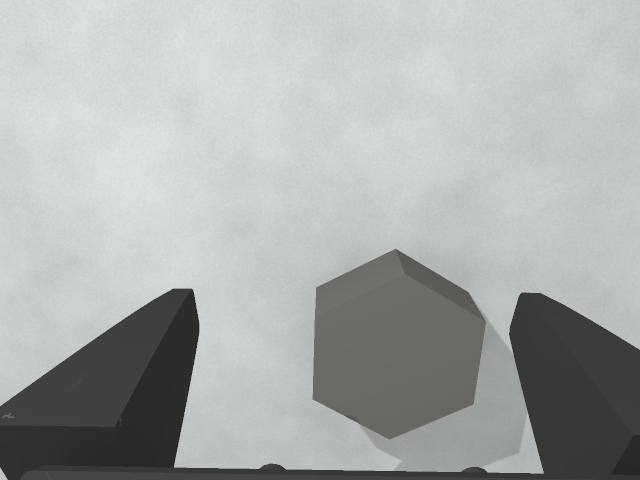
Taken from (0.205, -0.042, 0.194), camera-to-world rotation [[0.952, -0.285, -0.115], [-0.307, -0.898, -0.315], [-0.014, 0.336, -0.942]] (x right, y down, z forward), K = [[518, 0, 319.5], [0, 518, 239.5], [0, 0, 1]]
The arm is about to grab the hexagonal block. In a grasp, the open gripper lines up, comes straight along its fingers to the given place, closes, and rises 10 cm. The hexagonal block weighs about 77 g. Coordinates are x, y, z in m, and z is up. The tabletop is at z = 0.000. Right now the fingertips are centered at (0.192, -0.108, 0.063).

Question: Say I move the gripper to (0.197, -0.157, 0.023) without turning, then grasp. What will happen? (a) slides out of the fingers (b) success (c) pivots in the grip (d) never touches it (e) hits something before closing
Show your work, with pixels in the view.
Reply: Open fingertips: (282, 365) and (515, 369)
Their height above the table: 0.023 m
Way in: clear.
The fingers overlap it by 0.004 m from their tips.
Width at the pads: 0.061 m
Once gripped, the pads press on it head-on.
Weight: about 77 g
Center of mass: (392, 344)
The pads can hold that.
Answer: b

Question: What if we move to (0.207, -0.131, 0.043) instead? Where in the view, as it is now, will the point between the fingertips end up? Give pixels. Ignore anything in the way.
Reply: (415, 327)

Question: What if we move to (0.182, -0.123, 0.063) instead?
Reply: (335, 361)

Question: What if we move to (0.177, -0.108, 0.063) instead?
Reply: (305, 324)

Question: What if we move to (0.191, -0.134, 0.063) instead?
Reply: (377, 384)

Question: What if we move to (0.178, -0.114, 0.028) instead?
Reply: (316, 286)

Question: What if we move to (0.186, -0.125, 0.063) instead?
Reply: (352, 366)

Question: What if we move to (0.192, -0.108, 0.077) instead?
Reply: (357, 334)

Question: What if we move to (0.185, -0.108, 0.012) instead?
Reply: (329, 252)
